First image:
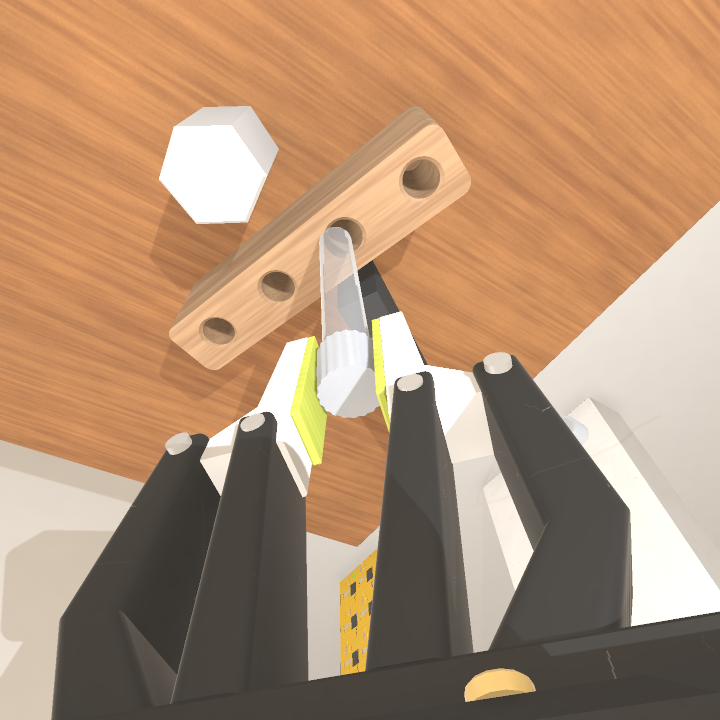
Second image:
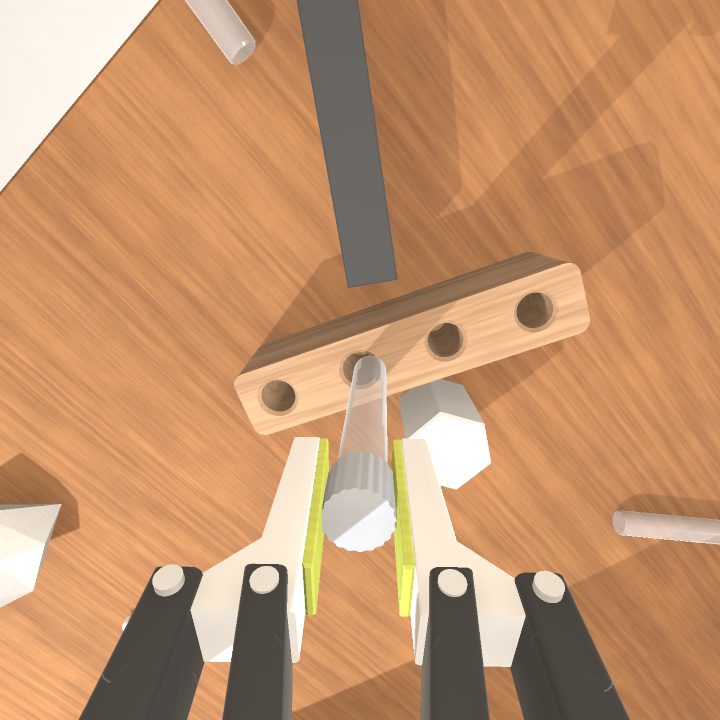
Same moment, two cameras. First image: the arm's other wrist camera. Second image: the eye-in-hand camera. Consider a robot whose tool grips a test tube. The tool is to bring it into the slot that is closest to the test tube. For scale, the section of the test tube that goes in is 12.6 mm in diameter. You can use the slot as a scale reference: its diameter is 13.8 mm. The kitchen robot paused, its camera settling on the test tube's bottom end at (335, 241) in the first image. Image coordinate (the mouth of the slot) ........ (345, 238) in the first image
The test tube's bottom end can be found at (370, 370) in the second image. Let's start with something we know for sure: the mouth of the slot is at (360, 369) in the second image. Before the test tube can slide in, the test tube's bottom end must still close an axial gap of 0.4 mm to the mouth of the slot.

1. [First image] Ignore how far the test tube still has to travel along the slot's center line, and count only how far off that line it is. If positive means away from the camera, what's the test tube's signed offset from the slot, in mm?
+1.3 mm
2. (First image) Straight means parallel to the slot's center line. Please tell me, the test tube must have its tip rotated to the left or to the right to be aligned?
To the right.
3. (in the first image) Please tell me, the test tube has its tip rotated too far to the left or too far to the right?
Too far to the left.
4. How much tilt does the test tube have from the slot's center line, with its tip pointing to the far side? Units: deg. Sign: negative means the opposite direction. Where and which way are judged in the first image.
1
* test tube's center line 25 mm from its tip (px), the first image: (338, 269)
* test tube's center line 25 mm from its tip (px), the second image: (368, 394)
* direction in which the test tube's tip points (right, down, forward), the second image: [0.05, -0.32, 0.95]
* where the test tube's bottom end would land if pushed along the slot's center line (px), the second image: (370, 369)
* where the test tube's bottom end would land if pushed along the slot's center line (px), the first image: (335, 241)
